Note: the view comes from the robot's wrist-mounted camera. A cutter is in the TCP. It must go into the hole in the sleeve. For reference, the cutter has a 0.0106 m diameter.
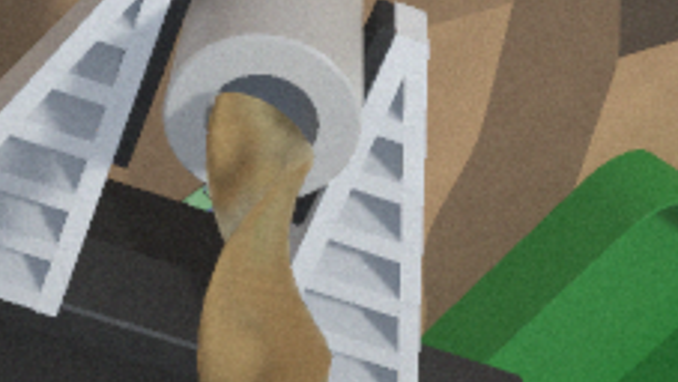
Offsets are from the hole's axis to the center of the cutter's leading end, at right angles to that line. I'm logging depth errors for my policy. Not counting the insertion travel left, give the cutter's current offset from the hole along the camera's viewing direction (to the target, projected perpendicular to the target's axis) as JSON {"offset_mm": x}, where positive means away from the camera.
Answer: {"offset_mm": -1.4}
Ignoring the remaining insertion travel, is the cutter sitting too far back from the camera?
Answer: No.
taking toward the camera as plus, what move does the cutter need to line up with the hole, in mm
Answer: -1.4 mm
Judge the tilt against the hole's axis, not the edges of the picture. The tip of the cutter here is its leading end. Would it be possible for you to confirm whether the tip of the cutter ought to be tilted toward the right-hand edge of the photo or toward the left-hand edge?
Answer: It ought to be tilted toward the right-hand edge.
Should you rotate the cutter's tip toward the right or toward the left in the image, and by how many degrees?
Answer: Toward the right, 5°
